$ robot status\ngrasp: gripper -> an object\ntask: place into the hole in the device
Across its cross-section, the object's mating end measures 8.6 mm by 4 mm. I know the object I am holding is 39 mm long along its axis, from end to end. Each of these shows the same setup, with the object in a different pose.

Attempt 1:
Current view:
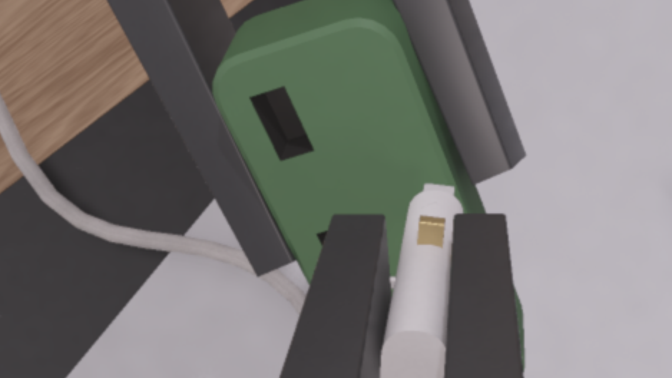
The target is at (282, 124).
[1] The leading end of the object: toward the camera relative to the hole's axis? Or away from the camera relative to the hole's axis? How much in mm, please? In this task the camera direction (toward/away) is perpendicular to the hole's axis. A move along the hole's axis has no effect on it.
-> away, 3 mm
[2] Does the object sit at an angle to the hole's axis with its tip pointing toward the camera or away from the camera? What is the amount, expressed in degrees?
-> toward, 1 degree
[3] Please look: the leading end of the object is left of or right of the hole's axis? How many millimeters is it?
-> right, 23 mm
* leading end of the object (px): (438, 206)
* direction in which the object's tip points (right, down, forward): [-0.01, -0.61, 0.79]

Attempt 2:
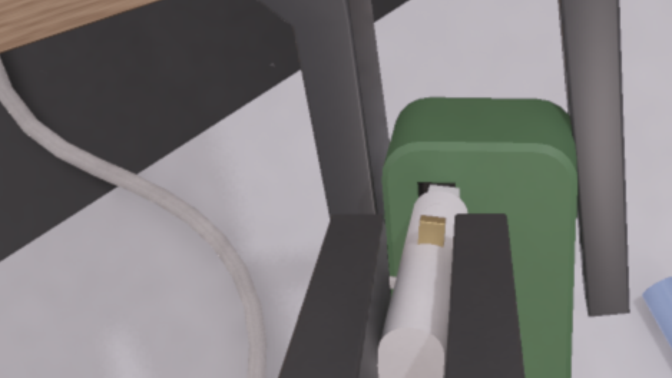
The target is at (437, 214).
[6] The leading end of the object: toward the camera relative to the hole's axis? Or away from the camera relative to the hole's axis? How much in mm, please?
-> toward, 1 mm
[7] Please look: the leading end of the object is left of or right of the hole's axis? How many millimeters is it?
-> right, 1 mm
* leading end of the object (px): (444, 208)
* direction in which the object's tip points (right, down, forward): [0.02, -0.60, 0.80]

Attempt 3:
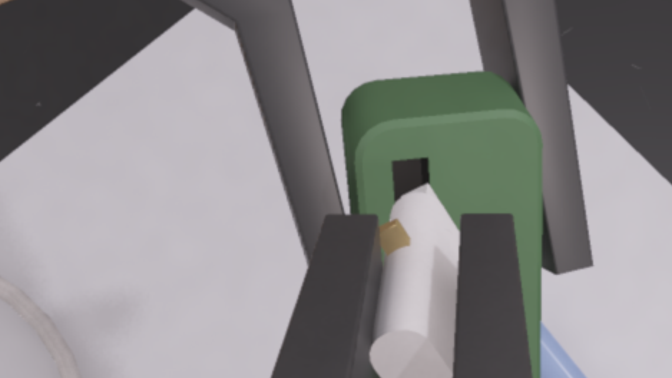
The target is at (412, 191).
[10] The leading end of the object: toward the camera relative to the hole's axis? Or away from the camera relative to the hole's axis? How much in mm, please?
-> away, 1 mm
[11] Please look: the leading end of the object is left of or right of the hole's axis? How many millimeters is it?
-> right, 2 mm
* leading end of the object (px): (431, 208)
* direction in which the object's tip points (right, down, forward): [-0.04, -0.60, 0.80]

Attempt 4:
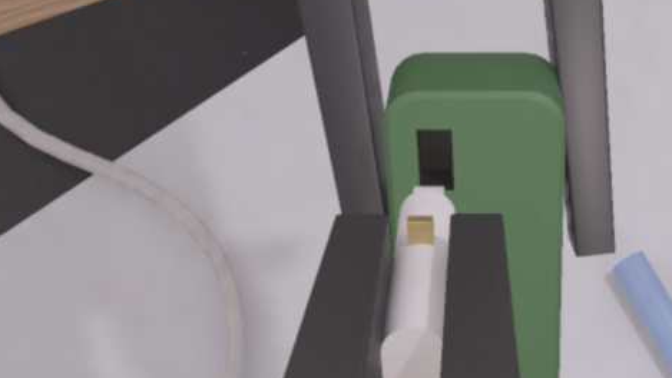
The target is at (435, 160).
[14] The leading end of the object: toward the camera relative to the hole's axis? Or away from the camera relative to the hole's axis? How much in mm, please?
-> 0 mm
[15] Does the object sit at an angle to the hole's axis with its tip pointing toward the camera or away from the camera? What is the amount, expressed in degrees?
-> 0 degrees
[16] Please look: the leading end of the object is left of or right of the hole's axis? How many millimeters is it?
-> 0 mm
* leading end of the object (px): (431, 208)
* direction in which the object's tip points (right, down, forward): [-0.04, -0.60, 0.80]

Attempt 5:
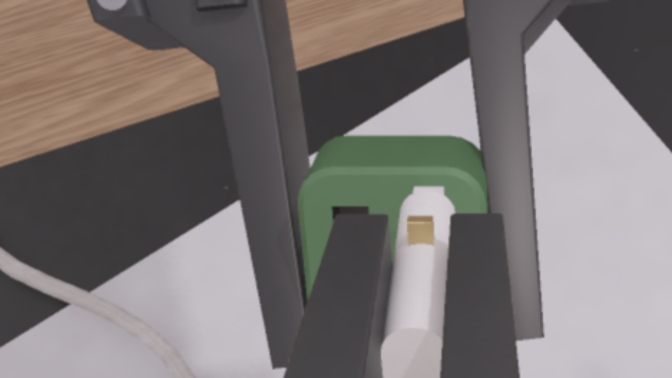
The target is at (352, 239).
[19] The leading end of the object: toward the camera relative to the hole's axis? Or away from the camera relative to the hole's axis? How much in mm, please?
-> toward, 9 mm
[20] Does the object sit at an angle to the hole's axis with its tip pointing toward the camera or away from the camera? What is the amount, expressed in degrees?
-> toward, 7 degrees
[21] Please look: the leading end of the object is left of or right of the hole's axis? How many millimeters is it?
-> right, 10 mm
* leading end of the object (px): (431, 208)
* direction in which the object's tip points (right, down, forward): [-0.04, -0.60, 0.80]

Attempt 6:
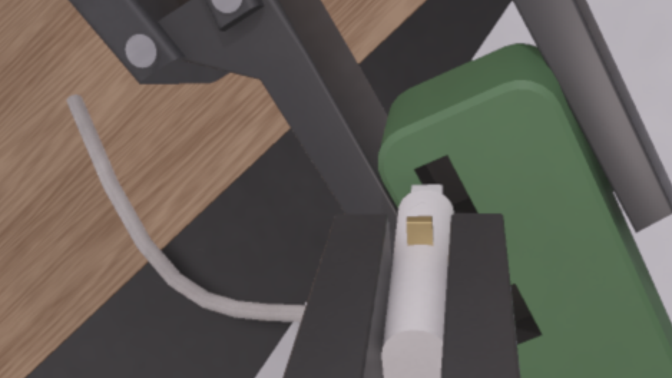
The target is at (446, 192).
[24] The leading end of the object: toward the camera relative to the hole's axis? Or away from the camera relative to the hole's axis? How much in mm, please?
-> away, 2 mm
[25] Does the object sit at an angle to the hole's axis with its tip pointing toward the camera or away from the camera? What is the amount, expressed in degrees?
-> toward, 2 degrees
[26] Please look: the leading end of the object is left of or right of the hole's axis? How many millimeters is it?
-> left, 2 mm
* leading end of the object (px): (429, 206)
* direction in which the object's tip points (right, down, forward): [-0.05, -0.61, 0.79]
